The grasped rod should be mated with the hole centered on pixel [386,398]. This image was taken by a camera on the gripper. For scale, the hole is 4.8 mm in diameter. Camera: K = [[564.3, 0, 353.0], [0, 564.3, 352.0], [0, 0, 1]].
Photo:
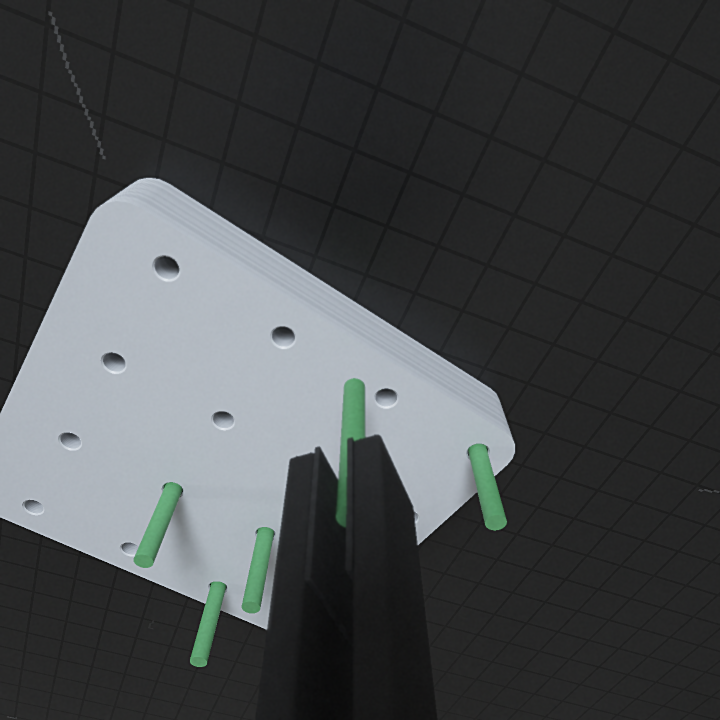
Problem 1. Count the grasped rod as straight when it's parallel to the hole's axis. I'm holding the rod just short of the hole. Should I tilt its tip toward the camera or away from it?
Toward the camera.

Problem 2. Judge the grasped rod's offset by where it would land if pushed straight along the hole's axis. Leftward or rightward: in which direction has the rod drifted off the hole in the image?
Leftward

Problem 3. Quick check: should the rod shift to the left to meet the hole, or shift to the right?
It should shift to the right.

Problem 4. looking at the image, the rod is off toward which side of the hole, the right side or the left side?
the left side

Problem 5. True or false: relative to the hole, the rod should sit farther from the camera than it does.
True
